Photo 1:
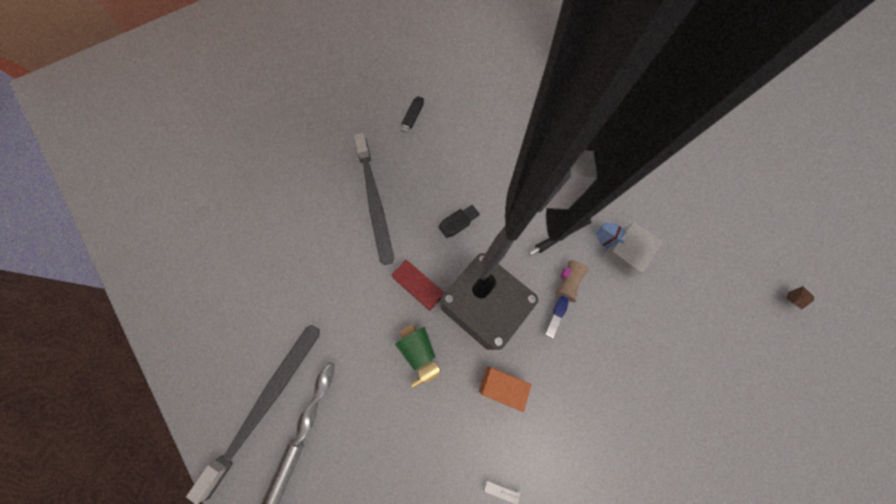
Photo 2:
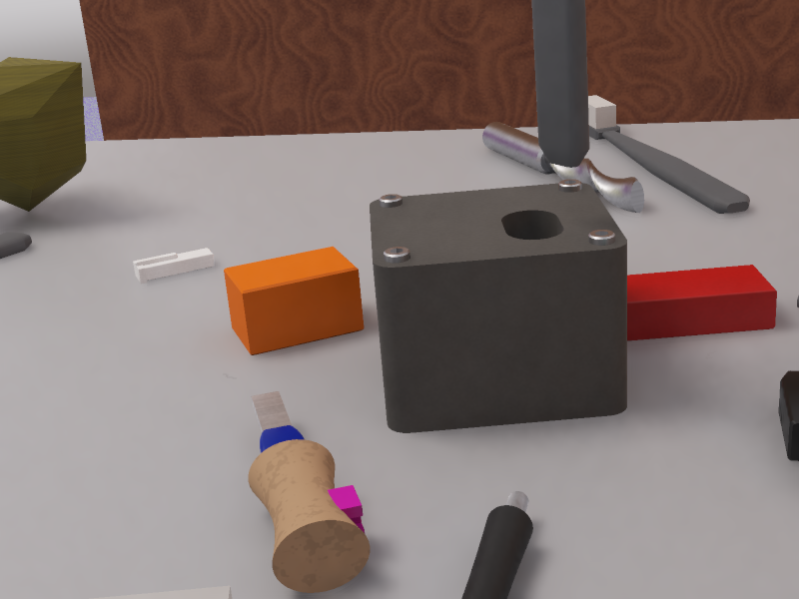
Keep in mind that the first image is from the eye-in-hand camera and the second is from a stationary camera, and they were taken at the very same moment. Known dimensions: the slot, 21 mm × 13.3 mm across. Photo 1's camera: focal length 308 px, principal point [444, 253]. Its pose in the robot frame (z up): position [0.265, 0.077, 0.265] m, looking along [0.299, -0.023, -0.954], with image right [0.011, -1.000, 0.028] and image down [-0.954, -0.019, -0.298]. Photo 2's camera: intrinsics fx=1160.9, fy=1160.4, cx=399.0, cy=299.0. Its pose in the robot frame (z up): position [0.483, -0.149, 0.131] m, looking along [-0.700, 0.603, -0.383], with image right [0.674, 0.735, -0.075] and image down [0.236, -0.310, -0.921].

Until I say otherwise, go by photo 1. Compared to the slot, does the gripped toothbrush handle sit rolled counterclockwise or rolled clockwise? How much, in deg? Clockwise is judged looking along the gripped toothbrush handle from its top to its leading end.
counterclockwise, 38°
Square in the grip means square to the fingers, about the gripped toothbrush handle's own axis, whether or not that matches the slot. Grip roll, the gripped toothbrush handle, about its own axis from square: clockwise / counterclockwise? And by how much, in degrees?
clockwise, 1°
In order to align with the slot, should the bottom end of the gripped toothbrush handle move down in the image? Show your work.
Leading end at [482, 271], slot at [484, 285]
Gap along the axis ≈ 15.0 mm
Pushed straight in, it lands at [479, 276]
Its miss has a component of 9.5 px up in the image
Scale that way ≈ 1.32 px/mm
Offset = 9.5 / 1.32 = 7.2 mm
=> yes
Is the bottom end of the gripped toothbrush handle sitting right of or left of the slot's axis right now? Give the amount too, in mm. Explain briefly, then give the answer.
Leading end at [482, 271], slot at [484, 285]
Gap along the axis ≈ 15.0 mm
Pushed straight in, it lands at [479, 276]
Its miss has a component of 4.7 px left
Scale that way ≈ 1.34 px/mm
Offset = 4.7 / 1.34 = 3.5 mm
=> left, 3.5 mm
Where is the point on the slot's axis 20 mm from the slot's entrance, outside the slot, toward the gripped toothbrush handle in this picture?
[488, 280]
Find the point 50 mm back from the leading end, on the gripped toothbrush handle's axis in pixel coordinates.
[498, 248]
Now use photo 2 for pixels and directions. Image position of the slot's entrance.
[532, 224]
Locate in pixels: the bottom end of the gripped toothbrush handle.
[564, 163]
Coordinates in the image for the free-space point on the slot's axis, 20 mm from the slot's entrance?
[529, 140]
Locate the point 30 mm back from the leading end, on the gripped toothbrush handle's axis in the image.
[559, 29]
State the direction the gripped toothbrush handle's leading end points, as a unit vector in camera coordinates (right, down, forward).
[0.10, 0.91, 0.41]
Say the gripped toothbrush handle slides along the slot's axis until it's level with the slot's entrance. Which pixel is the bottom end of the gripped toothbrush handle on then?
[565, 226]
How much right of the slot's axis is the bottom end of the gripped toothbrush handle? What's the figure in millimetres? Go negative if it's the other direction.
7.7
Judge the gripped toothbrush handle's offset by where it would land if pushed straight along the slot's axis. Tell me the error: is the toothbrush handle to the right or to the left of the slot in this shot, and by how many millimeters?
To the right, 7.7 millimeters
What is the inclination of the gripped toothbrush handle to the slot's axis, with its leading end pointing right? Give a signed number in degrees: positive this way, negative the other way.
1
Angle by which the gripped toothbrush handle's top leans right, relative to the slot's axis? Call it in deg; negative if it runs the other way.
-1
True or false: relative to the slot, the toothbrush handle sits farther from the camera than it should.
False
